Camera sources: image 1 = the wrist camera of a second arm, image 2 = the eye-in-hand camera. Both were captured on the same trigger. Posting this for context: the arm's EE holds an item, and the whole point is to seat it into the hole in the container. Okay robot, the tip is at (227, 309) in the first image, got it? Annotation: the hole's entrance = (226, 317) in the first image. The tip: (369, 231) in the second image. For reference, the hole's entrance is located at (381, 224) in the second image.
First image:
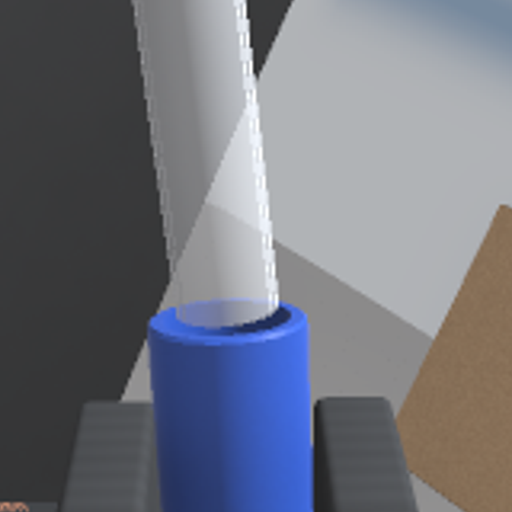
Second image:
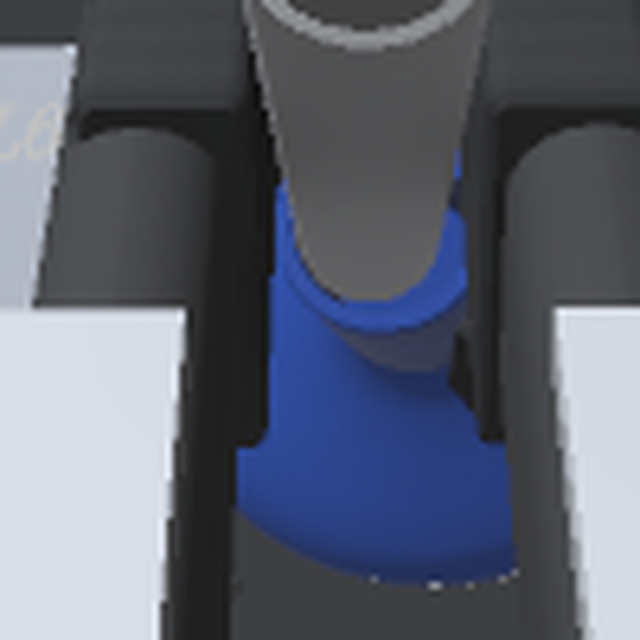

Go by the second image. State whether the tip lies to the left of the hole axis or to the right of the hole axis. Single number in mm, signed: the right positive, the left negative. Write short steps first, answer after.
Tip at (369, 231), hole at (381, 224)
Gap along the axis ≈ 0.6 mm
Pushed straight in, it lands at (370, 232)
Its miss has a component of 11.1 px to the left
Scale that way ≈ 14.16 px/mm
Offset = 11.1 / 14.16 = 0.8 mm
Answer: -0.8
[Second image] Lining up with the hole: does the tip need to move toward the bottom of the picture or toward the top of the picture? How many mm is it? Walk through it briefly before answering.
Tip at (369, 231), hole at (381, 224)
Gap along the axis ≈ 0.6 mm
Pushed straight in, it lands at (370, 232)
Its miss has a component of 8.2 px toward the bottom of the picture
Scale that way ≈ 14.07 px/mm
Offset = 8.2 / 14.07 = 0.6 mm
Answer: 0.6 mm up
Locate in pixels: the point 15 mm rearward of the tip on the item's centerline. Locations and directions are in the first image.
(208, 159)
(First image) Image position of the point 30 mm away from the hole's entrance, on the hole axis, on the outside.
(211, 6)
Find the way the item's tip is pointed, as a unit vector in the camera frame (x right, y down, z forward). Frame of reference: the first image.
[0.11, 0.87, 0.47]
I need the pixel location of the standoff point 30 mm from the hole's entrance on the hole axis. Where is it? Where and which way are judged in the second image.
(331, 148)
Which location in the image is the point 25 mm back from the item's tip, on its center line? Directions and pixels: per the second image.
(368, 172)
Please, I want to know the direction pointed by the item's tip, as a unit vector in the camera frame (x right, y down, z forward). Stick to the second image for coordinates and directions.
[-0.06, 0.22, 0.97]
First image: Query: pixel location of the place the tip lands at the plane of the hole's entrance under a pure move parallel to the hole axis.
(227, 314)
